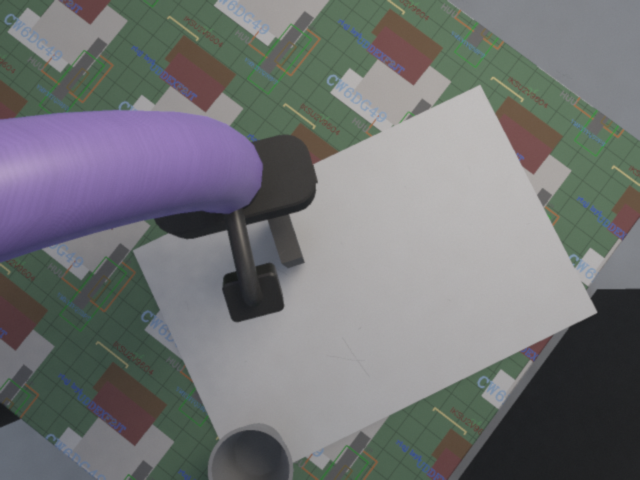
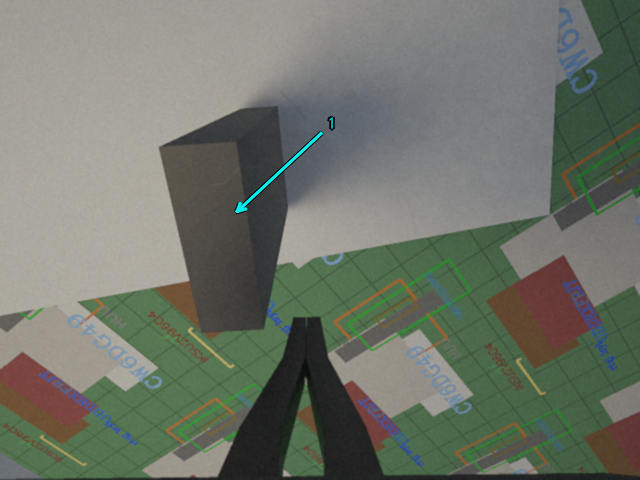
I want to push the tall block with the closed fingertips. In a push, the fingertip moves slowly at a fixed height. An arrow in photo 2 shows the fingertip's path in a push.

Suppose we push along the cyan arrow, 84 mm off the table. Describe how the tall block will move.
It starts to tip over.
